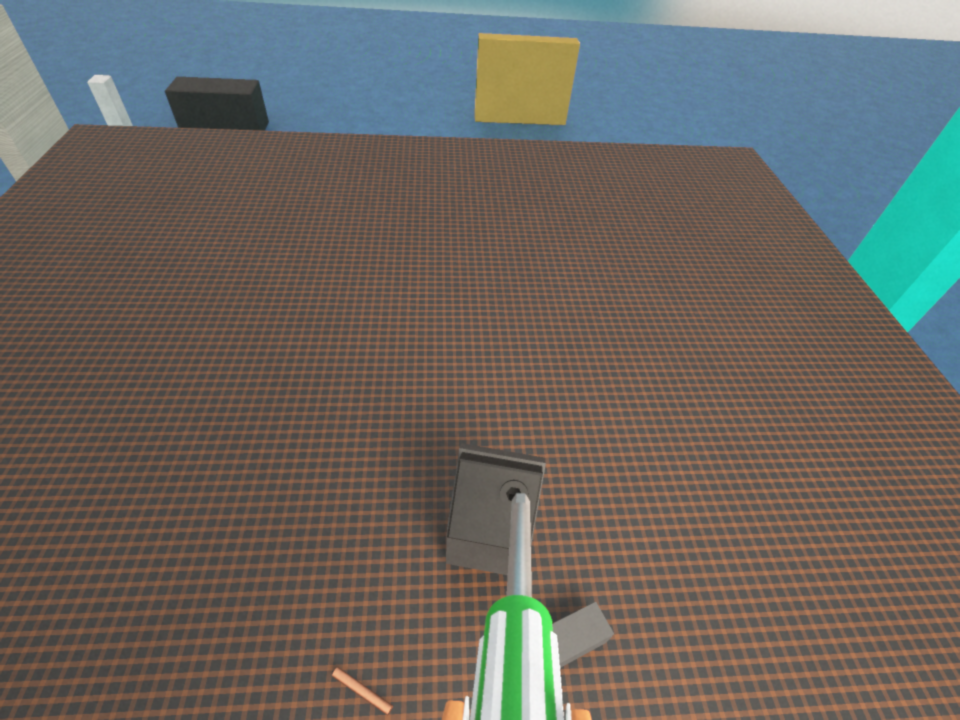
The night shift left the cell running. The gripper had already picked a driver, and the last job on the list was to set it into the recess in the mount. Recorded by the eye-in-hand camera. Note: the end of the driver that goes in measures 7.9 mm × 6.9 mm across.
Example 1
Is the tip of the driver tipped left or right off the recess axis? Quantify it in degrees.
0 degrees

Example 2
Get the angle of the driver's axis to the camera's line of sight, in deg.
25

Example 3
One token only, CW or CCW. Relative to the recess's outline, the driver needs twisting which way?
CW

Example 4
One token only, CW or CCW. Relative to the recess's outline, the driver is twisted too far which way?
CCW

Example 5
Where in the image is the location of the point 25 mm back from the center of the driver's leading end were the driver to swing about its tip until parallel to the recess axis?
[520, 524]

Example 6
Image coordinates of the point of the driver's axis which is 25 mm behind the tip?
[520, 528]

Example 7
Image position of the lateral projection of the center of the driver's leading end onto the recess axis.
[512, 527]

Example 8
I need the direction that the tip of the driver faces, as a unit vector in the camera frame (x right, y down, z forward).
[0.08, -0.18, 0.98]

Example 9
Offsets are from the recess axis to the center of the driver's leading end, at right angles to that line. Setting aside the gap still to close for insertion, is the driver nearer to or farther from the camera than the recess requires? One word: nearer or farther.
nearer

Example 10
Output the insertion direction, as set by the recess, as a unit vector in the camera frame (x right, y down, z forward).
[0.08, -0.12, 0.99]

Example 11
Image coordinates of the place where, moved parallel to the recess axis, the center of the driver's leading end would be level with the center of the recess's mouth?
[521, 470]

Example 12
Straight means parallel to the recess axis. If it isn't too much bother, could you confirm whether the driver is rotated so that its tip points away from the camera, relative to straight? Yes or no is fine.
No

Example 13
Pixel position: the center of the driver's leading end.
[520, 500]

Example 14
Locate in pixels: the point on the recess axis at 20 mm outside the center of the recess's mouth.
[513, 509]

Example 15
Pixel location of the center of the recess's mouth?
[514, 494]

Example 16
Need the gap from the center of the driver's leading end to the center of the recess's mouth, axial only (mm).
39.9
